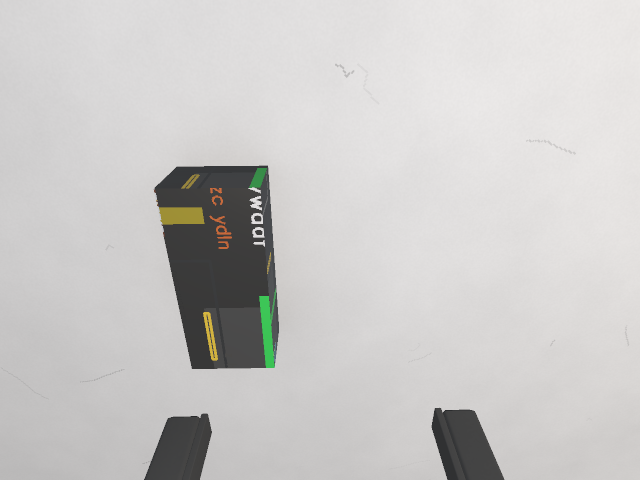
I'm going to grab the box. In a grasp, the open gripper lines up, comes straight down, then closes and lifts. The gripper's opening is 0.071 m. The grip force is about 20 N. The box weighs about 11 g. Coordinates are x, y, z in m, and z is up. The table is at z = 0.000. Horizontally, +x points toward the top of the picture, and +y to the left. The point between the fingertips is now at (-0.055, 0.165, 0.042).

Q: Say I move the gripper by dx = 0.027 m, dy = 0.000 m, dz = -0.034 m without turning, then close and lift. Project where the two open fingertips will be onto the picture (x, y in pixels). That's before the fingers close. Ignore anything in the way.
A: (223, 291) and (417, 286)

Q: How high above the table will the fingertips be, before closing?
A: 0.008 m

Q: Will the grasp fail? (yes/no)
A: yes

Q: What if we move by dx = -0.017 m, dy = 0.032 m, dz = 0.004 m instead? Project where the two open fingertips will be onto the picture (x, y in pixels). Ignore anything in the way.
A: (116, 469) and (332, 463)

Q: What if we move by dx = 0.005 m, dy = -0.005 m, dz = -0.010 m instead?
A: (231, 384) and (441, 379)

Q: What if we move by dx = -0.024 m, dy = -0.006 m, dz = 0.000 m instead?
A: (236, 468) and (440, 463)
